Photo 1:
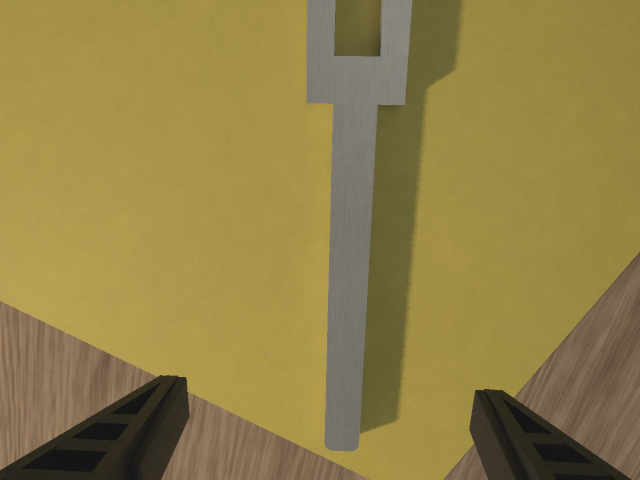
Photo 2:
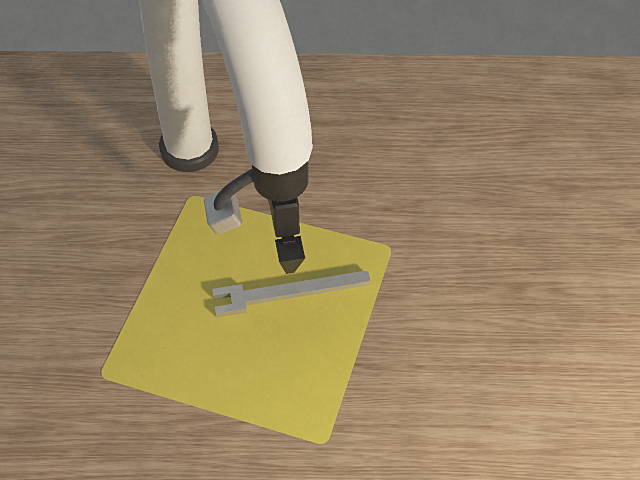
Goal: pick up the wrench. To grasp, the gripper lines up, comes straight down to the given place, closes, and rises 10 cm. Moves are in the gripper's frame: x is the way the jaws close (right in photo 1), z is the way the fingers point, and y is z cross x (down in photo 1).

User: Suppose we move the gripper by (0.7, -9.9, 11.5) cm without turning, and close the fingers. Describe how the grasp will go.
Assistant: It swings in the fingers, since they grip too far from its center of mass.

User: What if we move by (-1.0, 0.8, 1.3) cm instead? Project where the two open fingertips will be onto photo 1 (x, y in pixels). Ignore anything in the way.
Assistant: (170, 387) and (414, 398)

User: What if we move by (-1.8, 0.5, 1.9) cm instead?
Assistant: (145, 362) and (381, 372)

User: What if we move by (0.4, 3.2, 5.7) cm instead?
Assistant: (255, 371) and (429, 378)

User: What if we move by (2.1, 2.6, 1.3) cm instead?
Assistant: (287, 450) and (524, 462)

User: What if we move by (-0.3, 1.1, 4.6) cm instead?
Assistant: (224, 332) and (417, 339)

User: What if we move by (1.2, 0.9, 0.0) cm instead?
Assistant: (244, 430) and (522, 443)

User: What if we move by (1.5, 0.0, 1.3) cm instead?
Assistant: (262, 364) and (516, 375)
